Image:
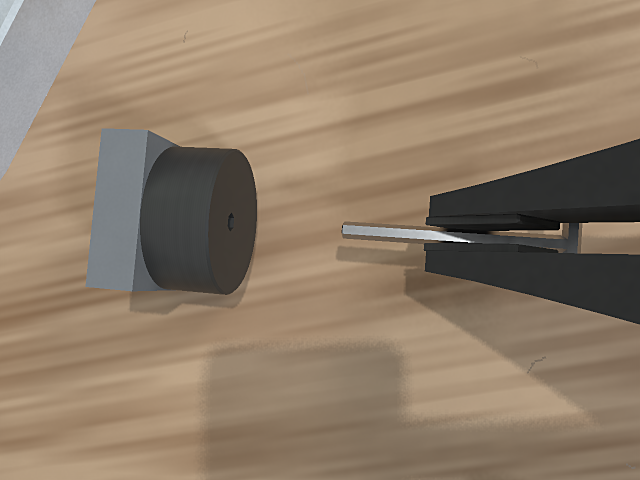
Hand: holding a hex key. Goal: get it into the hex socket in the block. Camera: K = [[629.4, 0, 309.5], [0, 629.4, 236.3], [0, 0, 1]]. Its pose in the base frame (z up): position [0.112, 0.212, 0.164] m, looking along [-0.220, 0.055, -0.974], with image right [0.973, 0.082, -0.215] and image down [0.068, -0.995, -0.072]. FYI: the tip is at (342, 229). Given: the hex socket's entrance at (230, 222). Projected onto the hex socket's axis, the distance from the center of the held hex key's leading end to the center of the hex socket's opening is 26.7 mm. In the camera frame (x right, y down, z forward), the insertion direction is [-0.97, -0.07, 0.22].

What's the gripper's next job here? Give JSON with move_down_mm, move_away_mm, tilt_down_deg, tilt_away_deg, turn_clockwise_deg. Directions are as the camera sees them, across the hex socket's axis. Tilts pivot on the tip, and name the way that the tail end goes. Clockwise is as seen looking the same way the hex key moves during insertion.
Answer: {"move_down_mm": -0.1, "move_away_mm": 0.0, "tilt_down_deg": 0, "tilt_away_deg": 0, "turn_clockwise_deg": 0}
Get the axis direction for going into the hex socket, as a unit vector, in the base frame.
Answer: [-1.00, 0.00, 0.00]
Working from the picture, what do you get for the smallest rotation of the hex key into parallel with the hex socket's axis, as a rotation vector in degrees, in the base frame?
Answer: [0, 0, 0]
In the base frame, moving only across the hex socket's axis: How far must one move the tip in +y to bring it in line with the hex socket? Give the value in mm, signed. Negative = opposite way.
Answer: 0.1
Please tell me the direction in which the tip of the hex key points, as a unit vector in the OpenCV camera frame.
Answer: [-0.97, -0.07, 0.22]
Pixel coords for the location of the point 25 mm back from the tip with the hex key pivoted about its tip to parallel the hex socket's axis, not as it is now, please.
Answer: (456, 237)
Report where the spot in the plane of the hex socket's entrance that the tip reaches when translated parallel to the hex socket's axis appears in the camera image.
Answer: (230, 222)
